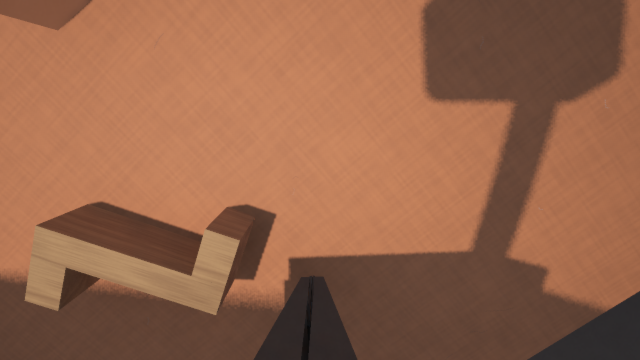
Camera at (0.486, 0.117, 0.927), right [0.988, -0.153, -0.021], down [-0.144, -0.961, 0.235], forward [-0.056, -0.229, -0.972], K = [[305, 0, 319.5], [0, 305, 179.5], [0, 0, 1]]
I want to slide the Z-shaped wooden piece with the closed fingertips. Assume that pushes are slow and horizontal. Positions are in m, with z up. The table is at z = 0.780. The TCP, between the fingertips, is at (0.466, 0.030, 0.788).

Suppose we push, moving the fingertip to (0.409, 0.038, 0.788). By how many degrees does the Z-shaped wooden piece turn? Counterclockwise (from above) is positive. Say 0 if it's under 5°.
-10
